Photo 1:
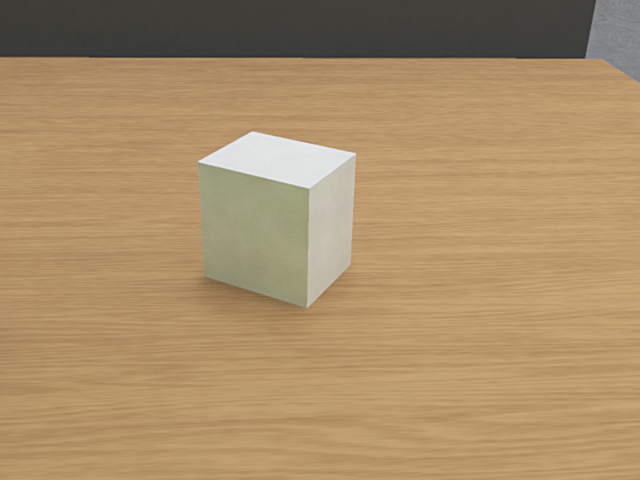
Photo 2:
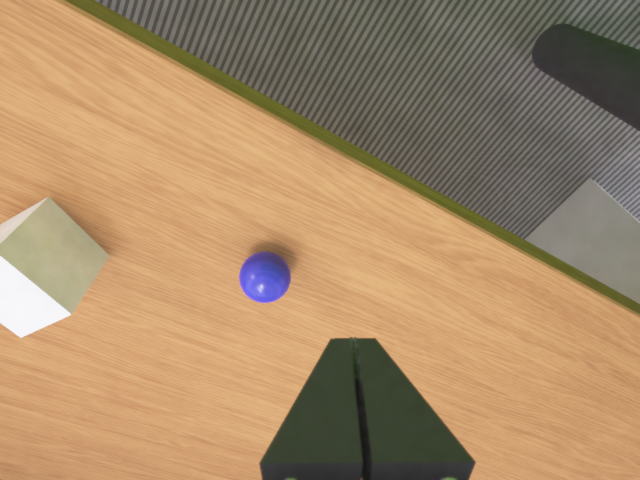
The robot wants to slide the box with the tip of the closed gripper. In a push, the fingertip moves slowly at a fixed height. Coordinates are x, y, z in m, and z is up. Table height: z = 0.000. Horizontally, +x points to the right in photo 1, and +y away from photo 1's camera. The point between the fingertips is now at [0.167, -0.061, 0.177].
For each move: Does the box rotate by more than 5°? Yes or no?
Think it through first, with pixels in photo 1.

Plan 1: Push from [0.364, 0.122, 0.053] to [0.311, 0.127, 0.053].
Center of mass: [278, 216]
Path: [405, 189] to [300, 182]
The line of the push goes through the center of mass.
That leaves almost no lever to turn it.
Answer: No
